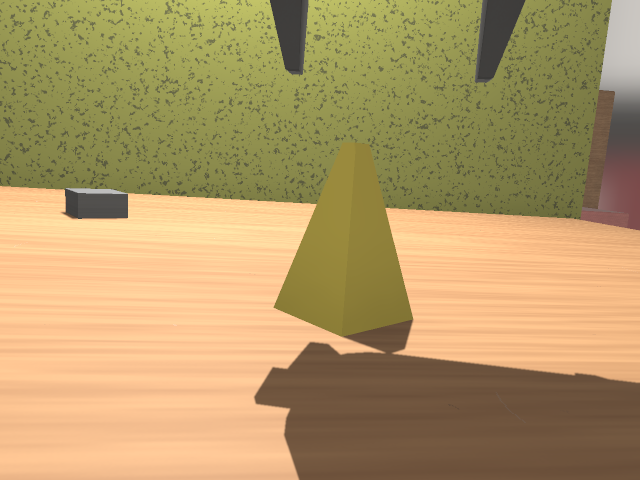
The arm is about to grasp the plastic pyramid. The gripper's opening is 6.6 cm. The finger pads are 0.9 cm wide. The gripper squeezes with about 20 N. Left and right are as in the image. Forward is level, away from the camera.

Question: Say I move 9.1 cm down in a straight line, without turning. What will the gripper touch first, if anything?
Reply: The plastic pyramid
